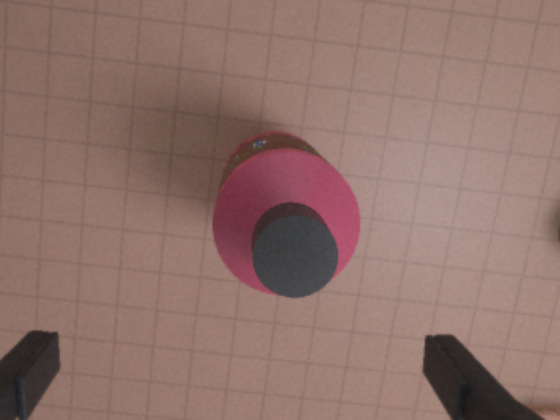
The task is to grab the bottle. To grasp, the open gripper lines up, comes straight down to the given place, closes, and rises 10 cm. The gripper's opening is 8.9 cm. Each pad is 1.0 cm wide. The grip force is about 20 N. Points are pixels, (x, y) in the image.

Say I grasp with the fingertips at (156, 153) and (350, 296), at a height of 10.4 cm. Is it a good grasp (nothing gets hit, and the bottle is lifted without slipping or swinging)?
Yes
